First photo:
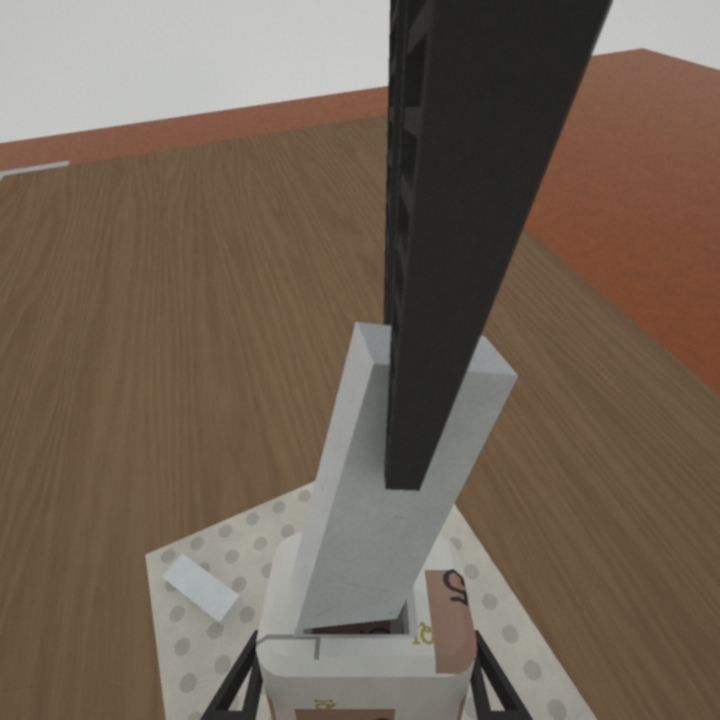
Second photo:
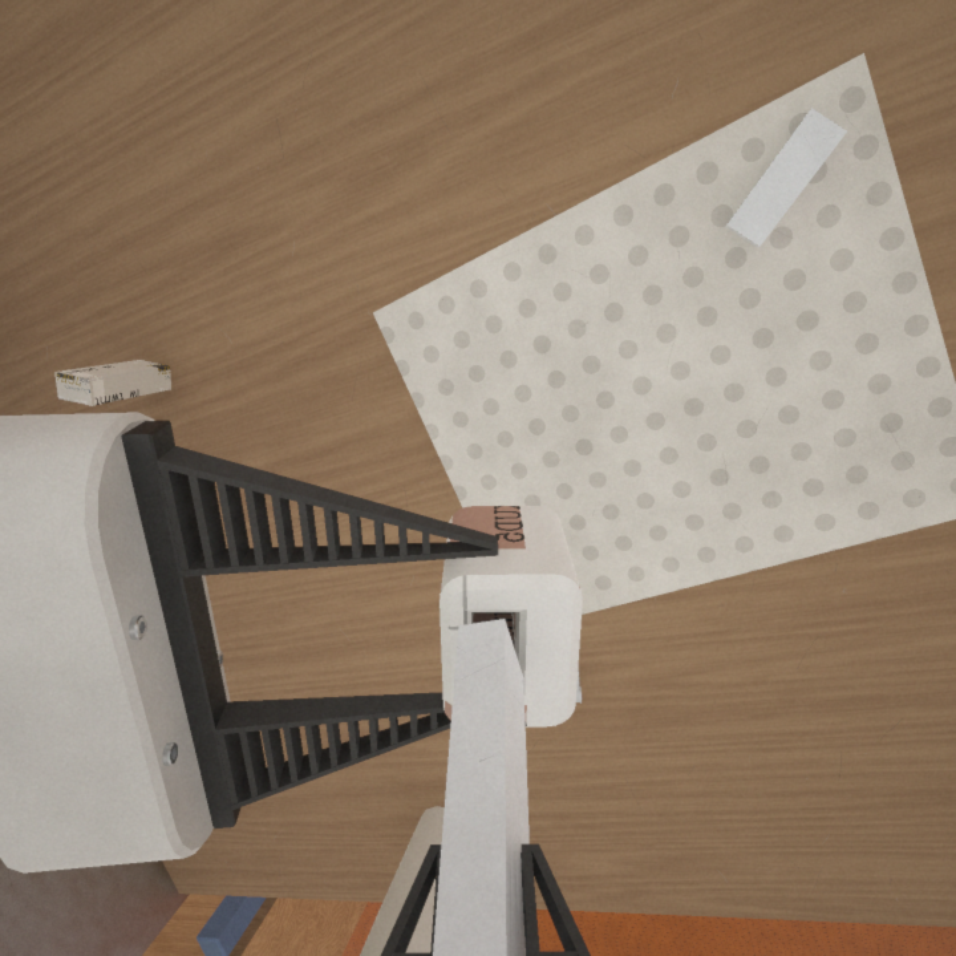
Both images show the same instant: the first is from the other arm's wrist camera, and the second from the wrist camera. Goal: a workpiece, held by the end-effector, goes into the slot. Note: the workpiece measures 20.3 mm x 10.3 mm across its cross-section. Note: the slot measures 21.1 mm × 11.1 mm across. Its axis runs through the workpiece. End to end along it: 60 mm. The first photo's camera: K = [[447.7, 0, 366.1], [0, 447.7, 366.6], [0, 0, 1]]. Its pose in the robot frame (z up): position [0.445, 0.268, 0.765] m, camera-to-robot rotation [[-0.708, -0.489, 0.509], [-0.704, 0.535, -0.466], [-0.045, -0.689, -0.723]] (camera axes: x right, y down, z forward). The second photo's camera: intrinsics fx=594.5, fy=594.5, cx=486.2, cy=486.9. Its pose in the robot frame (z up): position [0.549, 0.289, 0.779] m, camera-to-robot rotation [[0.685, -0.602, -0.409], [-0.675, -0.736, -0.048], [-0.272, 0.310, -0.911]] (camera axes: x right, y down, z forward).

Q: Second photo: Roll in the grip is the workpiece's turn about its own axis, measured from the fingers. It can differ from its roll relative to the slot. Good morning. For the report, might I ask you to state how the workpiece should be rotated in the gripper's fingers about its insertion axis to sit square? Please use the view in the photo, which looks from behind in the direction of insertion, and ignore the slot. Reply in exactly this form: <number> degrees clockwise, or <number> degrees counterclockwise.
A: 14 degrees clockwise

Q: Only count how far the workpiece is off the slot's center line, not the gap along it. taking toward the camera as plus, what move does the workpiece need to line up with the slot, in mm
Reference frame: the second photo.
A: -2.7 mm

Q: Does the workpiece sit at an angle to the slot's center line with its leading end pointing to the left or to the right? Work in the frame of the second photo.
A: Right

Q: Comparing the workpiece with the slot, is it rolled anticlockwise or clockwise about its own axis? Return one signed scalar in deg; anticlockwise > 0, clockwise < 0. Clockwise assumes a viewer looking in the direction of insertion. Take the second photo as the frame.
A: 13

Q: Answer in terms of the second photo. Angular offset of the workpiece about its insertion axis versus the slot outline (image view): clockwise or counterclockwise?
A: counterclockwise

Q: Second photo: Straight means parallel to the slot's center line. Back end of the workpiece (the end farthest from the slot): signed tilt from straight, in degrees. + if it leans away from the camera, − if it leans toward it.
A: 14°

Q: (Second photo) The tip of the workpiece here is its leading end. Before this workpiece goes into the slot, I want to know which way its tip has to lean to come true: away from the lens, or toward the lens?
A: Away from the lens
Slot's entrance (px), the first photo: (356, 603)
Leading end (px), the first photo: (343, 598)
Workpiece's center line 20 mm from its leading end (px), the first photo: (366, 536)
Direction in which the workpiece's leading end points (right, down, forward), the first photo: [-0.23, 0.83, 0.51]
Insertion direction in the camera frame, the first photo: [0.00, 0.86, 0.50]
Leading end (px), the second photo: (492, 652)
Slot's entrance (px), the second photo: (495, 654)
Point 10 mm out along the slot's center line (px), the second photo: (496, 683)
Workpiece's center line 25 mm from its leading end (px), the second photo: (490, 756)
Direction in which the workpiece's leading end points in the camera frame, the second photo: [0.02, -0.57, 0.82]
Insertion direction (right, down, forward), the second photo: [-0.01, -0.36, 0.93]
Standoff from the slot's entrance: 2.8 mm
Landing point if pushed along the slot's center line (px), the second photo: (492, 644)
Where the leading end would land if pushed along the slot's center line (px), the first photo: (343, 606)

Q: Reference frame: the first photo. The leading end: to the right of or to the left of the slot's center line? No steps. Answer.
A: Left
